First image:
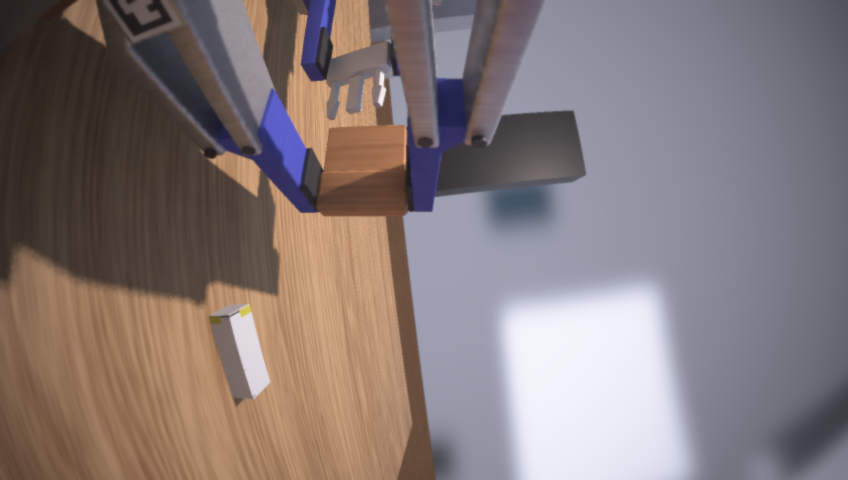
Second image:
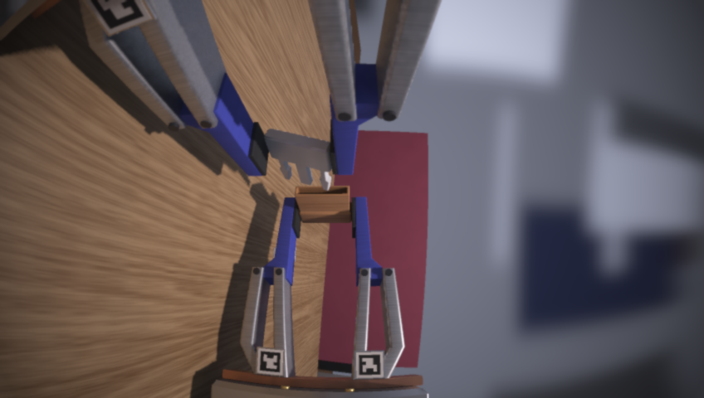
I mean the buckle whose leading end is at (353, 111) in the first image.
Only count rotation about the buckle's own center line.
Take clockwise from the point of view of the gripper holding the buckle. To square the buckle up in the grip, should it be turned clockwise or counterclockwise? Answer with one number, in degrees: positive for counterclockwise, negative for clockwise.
18
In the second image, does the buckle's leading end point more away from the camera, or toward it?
away
